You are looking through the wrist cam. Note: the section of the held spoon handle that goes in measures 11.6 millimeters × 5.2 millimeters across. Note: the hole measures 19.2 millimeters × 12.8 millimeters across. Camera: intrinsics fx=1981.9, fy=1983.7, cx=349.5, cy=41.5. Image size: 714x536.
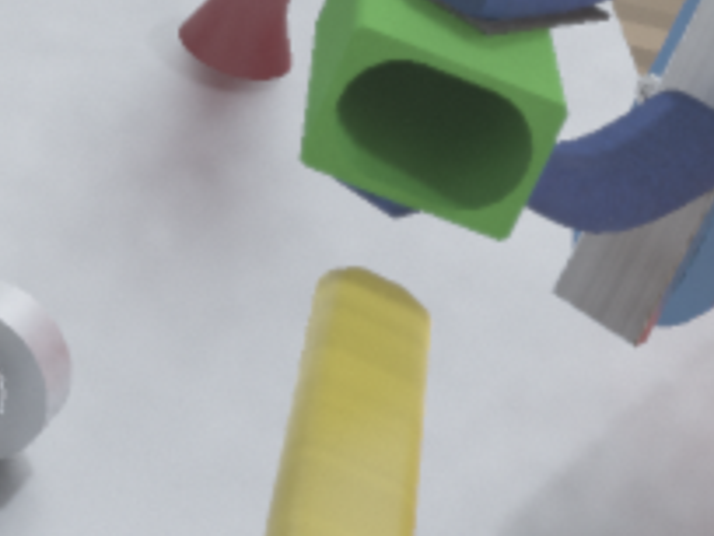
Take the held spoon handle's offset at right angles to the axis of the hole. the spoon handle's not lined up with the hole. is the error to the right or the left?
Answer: to the left
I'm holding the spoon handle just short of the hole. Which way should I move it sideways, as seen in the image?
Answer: Right.
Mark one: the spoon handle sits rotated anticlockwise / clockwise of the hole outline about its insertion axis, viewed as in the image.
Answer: clockwise
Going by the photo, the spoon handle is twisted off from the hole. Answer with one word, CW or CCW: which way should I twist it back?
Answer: CCW
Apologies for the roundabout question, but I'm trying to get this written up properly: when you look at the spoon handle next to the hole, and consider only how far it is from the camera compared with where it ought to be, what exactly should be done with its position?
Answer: Move it closer to the camera
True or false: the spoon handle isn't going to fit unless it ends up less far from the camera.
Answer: True
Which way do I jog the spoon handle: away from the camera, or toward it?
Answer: toward
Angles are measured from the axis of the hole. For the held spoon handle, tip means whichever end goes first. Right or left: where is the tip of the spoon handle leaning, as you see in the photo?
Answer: right
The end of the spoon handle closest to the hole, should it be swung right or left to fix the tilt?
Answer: It should be swung left.
